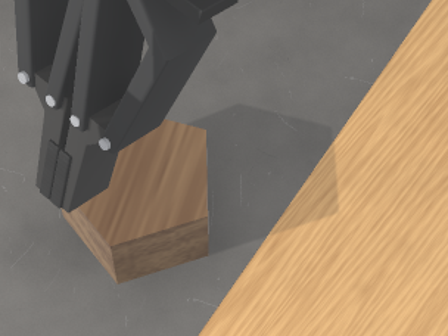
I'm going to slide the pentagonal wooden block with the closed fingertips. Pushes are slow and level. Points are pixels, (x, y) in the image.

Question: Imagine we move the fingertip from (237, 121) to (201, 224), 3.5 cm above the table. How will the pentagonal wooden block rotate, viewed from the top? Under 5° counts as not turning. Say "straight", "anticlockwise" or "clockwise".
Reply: clockwise
